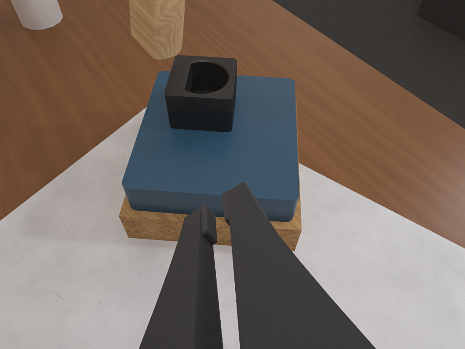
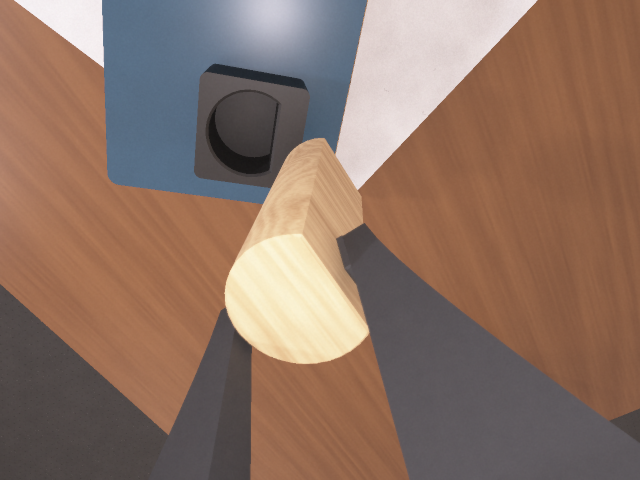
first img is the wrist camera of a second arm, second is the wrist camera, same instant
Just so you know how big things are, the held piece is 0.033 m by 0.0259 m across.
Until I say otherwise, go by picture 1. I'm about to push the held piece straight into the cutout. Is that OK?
No. Swing the held piece's tail end 9 degrees left and 3 degrees away from the camera, pivoting on its tip. Turn it 43 degrees clockwise, as seen from its tail end. Move the held piece 27.0 mm right and 15.6 mm toward the camera. Then slide it straight in.
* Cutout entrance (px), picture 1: x=202, y=75
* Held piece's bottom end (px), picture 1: x=155, y=43
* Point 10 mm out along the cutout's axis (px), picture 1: x=201, y=62
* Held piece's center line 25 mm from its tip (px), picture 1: x=155, y=5
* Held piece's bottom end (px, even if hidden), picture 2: x=322, y=179
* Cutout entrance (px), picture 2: x=250, y=135
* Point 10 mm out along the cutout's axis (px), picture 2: x=249, y=142
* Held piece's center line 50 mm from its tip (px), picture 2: x=313, y=233
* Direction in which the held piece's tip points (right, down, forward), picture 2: [0.08, -0.43, 0.90]
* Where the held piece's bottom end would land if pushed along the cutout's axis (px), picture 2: x=319, y=167
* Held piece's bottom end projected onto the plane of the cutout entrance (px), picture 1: x=159, y=64
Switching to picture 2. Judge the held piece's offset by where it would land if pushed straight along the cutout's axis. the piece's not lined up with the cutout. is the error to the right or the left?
to the right
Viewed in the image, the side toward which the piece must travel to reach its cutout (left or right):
Left
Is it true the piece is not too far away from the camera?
No
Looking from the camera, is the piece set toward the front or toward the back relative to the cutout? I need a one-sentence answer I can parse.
It is set toward the back.
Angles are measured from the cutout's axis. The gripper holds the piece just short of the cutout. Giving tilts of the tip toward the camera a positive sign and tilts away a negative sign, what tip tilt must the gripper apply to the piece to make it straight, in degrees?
+3°
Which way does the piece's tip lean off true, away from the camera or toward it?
Away
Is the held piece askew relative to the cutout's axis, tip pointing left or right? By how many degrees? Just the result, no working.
Right, 9 degrees
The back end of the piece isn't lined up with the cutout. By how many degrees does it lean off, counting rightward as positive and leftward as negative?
-9°
